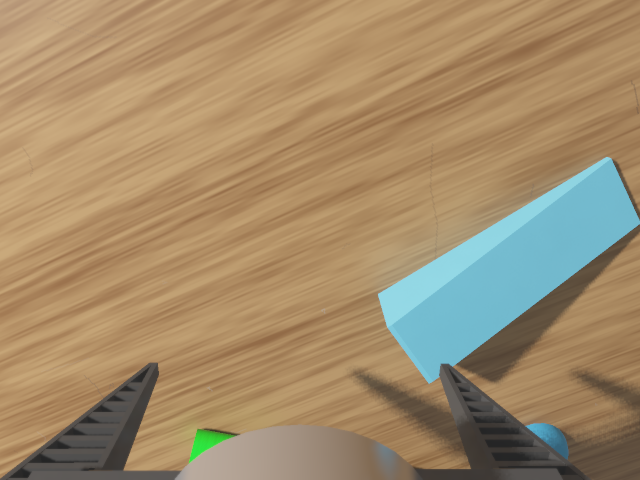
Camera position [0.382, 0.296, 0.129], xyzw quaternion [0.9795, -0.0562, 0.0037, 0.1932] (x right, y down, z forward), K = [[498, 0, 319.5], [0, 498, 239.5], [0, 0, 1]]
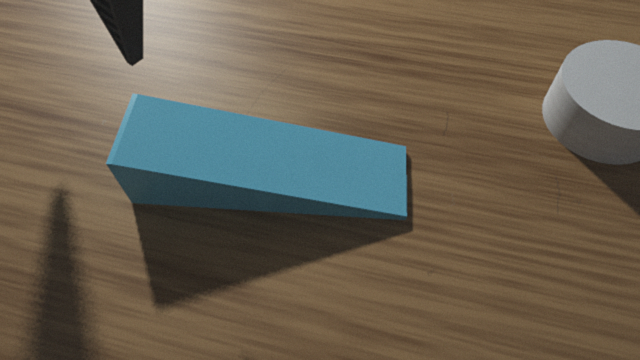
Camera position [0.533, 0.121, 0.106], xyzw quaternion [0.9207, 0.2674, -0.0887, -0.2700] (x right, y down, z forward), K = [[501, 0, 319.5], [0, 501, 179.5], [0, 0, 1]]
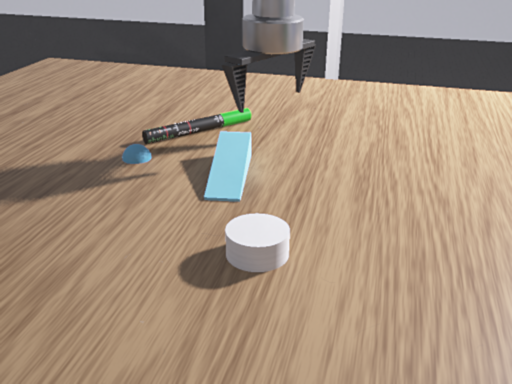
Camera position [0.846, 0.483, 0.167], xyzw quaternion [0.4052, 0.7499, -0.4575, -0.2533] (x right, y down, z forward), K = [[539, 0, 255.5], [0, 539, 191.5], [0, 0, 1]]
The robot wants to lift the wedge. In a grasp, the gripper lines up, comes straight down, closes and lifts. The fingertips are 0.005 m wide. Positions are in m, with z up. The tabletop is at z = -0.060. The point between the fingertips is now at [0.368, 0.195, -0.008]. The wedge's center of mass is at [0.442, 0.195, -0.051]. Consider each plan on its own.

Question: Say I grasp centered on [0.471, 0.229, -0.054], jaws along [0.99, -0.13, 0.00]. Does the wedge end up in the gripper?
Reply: No

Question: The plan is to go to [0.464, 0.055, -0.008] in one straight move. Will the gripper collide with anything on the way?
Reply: No.

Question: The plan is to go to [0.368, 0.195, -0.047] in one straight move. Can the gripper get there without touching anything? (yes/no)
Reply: no

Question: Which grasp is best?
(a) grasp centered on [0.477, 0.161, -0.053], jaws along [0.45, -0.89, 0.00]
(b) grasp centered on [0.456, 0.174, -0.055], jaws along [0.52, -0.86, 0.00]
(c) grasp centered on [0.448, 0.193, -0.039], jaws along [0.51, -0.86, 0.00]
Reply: (b)

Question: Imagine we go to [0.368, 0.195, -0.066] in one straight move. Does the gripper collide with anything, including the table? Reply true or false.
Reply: true

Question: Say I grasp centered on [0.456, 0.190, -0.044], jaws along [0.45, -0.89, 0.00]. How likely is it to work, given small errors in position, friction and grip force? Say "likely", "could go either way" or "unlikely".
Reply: could go either way

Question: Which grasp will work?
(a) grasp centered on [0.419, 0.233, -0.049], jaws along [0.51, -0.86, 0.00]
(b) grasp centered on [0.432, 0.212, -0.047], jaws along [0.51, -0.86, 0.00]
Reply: (b)

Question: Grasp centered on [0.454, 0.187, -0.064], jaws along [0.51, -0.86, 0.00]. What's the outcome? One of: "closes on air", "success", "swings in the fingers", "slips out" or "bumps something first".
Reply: bumps something first

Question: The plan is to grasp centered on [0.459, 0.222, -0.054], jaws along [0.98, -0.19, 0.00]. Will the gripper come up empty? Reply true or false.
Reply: true

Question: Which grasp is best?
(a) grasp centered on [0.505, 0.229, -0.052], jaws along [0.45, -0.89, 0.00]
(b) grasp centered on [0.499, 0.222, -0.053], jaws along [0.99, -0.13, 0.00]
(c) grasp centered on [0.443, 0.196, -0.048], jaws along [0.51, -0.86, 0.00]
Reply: (c)

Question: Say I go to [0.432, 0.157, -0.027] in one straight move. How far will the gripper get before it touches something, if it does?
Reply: All the way

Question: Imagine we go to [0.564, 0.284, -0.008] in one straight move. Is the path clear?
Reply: Yes
